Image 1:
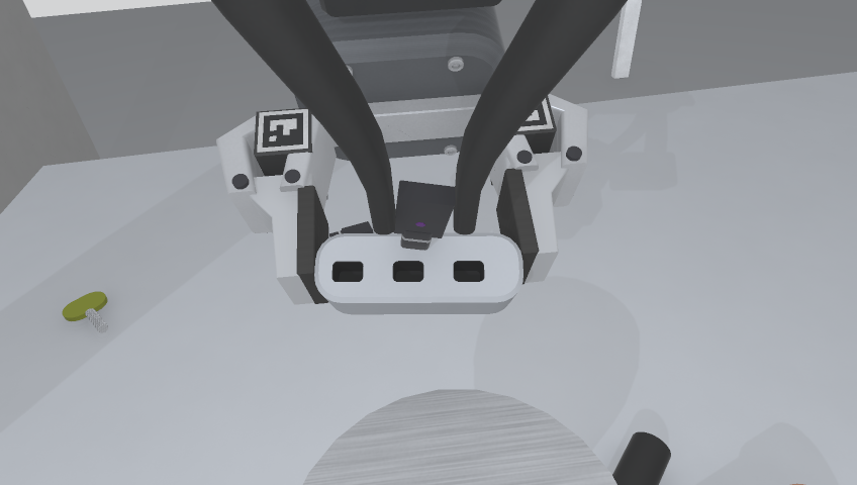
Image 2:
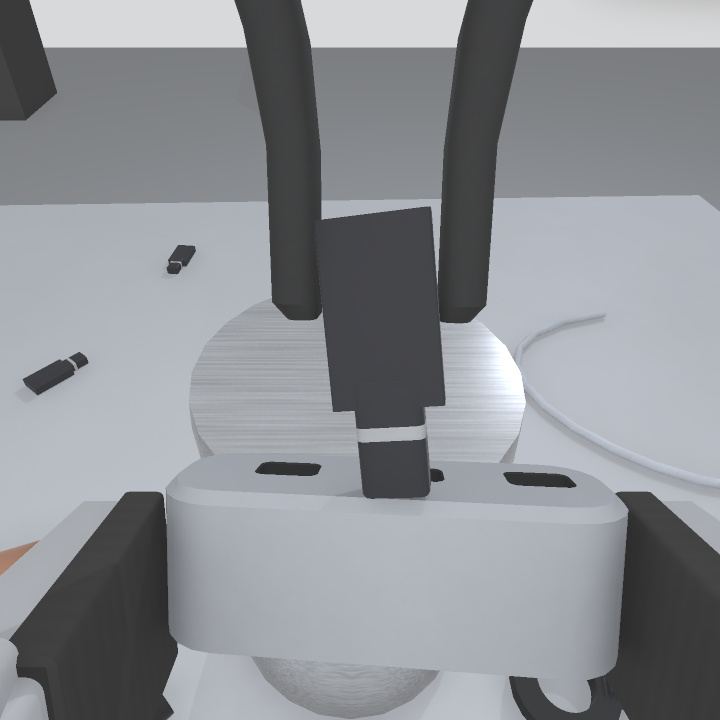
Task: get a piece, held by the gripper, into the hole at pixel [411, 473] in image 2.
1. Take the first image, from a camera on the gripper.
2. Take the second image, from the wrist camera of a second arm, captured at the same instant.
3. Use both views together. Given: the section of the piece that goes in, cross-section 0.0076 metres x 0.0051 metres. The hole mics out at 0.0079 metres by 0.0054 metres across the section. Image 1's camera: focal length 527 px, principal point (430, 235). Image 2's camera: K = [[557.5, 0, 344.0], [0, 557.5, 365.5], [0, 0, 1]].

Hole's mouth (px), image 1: (408, 271)
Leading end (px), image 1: (415, 240)
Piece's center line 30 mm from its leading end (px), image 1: (426, 194)
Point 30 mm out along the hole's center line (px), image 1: (402, 236)
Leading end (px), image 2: (397, 490)
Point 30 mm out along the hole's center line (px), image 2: (417, 237)
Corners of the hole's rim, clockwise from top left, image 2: (381, 466), (440, 469), (443, 481), (380, 478)
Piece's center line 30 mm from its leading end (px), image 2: (373, 223)
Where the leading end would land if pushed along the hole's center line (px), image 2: (397, 494)
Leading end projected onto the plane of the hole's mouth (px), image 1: (415, 241)
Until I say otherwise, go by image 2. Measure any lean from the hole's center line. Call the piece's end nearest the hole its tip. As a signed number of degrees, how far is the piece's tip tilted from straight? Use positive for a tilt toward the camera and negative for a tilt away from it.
-2°
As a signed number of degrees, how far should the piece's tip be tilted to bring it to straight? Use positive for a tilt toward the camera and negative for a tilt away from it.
+2°
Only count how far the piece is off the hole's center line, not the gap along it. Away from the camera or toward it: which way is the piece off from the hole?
toward
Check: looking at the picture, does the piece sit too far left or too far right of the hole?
Too far left
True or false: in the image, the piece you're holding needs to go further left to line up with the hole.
False
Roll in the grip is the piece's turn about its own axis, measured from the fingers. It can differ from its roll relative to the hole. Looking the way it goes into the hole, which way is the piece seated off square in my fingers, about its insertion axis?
Clockwise
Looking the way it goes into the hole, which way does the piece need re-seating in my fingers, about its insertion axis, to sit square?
Counterclockwise
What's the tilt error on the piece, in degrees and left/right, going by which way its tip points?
6° right
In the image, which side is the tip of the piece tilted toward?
Right
